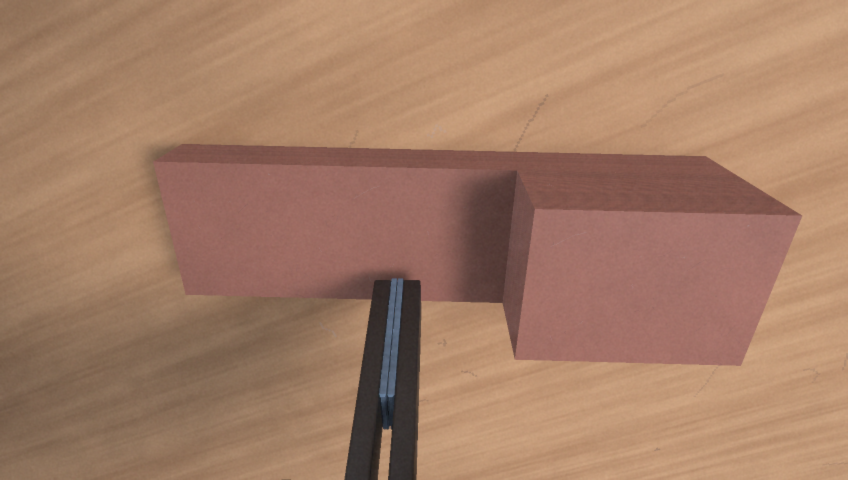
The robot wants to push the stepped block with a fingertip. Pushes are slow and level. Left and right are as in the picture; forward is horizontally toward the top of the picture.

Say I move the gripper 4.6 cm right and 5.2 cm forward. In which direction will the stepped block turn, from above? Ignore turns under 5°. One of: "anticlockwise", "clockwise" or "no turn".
clockwise

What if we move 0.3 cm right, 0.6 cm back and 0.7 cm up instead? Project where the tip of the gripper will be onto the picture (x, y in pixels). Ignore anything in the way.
(408, 327)

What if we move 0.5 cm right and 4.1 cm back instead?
(417, 408)

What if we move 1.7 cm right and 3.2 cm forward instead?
(468, 181)

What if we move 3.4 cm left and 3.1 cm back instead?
(288, 381)
